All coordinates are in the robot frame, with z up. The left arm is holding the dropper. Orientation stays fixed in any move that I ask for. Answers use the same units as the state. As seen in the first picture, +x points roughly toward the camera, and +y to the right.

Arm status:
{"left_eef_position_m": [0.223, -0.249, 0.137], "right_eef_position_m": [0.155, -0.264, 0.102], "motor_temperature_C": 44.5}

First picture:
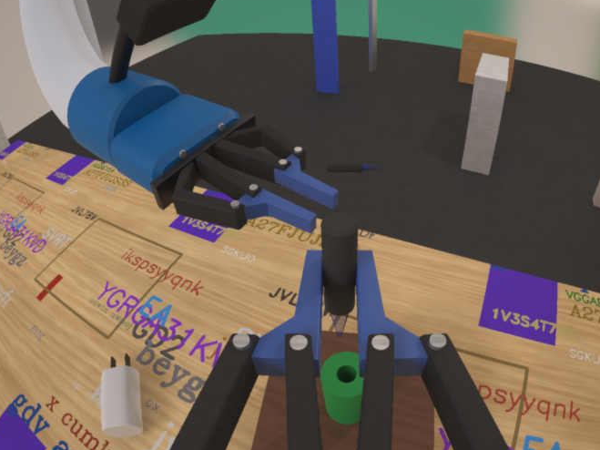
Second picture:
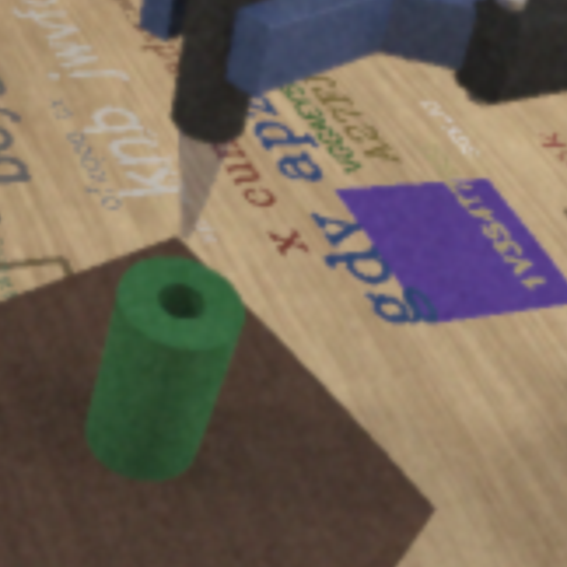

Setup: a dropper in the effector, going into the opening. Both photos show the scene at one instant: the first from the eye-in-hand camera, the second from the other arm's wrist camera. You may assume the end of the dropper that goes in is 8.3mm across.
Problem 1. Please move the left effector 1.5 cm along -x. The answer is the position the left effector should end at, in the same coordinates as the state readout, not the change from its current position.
[0.208, -0.249, 0.137]

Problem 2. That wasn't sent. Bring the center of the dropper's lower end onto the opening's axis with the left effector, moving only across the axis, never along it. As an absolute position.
[0.230, -0.246, 0.137]
